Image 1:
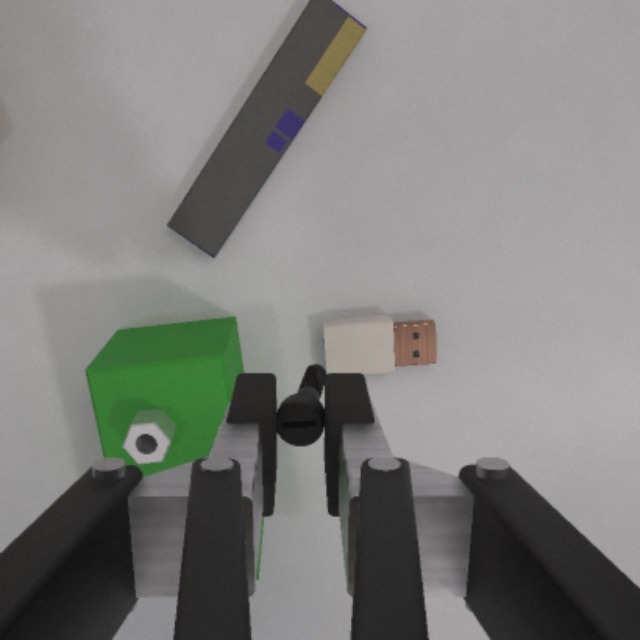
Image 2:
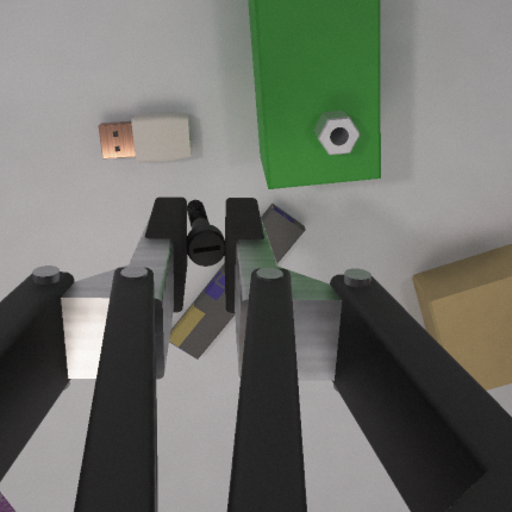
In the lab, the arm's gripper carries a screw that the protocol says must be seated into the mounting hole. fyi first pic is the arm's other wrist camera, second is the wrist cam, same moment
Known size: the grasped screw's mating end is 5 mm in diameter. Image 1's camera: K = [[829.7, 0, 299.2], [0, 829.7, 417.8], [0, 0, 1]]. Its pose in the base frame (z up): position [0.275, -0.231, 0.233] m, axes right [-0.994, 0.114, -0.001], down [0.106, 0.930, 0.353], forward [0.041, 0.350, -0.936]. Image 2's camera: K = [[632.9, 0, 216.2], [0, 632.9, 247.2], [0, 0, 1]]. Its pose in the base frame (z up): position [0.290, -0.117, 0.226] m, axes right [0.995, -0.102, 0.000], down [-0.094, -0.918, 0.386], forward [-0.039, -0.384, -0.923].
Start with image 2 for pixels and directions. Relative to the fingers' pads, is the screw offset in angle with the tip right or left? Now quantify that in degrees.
7° left
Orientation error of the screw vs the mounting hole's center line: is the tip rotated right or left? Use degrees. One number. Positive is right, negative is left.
-7
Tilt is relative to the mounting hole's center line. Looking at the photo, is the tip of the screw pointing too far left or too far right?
It's pointing too far left.
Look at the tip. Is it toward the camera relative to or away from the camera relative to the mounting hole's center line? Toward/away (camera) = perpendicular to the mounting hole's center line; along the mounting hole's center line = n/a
away
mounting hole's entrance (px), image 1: (146, 444)
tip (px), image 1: (316, 374)
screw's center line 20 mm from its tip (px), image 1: (305, 404)
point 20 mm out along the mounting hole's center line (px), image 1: (130, 479)
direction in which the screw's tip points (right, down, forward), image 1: [0.12, -0.36, 0.93]
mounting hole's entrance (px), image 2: (339, 136)
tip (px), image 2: (195, 207)
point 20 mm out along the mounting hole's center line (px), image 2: (353, 154)
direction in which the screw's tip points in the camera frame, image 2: [-0.12, -0.38, 0.92]
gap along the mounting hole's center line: 6.0 mm
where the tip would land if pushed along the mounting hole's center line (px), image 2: (195, 200)
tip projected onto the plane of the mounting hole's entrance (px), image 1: (315, 366)
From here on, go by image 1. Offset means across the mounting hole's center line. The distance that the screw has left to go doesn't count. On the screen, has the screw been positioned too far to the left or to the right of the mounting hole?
It has been positioned too far to the right.
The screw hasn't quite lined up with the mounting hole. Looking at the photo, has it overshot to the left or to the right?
It has overshot to the right.
